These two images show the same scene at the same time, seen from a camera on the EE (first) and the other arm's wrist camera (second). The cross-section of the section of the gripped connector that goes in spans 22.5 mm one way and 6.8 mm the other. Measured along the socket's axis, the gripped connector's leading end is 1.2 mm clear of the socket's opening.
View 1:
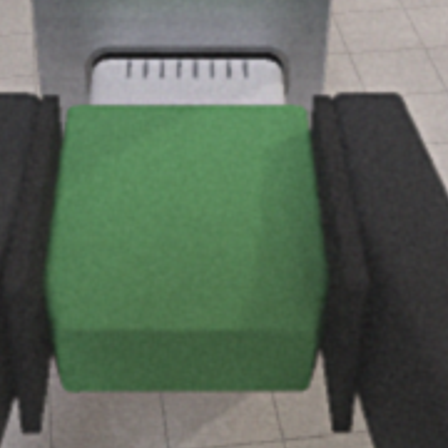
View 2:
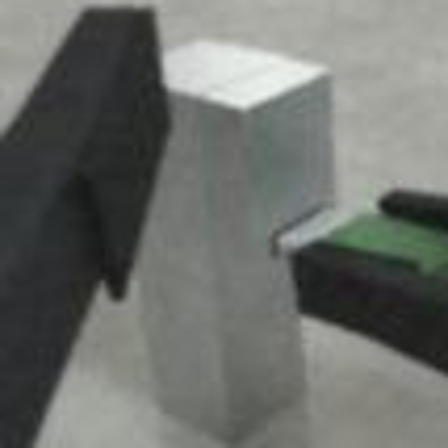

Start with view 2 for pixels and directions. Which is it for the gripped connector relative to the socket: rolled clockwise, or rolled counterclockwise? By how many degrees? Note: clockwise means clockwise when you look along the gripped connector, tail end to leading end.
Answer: 0°

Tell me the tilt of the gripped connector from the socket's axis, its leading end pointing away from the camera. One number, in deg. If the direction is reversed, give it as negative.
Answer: 0
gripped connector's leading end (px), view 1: (187, 83)
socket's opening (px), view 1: (187, 77)
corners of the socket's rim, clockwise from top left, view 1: (90, 51), (284, 51), (281, 102), (94, 102)
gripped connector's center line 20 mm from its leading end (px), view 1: (186, 189)
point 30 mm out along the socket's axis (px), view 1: (188, 244)
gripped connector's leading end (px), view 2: (303, 233)
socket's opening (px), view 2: (300, 232)
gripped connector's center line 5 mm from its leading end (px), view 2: (318, 238)
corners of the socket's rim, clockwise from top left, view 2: (271, 236), (325, 204), (327, 228), (273, 261)
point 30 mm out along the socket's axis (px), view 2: (392, 261)
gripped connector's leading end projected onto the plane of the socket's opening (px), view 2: (300, 232)
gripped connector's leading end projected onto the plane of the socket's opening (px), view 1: (187, 77)
